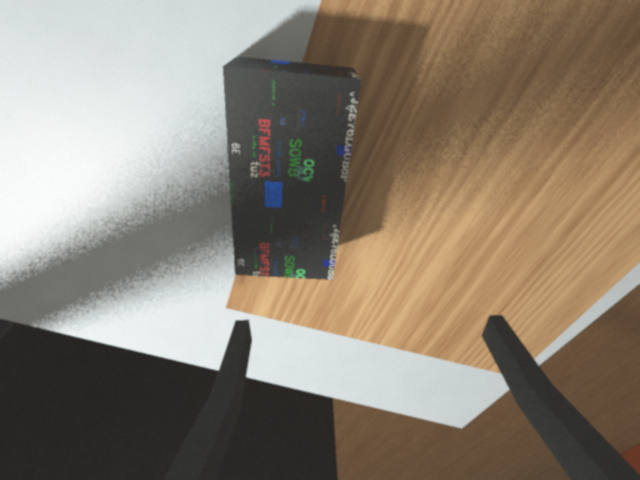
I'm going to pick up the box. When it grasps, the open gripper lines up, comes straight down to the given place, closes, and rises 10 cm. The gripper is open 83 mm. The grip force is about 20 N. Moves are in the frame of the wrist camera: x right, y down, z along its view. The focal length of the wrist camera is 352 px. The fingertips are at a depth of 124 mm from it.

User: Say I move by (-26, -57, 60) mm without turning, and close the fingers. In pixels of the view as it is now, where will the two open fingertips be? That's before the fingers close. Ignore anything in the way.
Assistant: (224, 190) and (383, 188)

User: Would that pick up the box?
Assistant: Yes
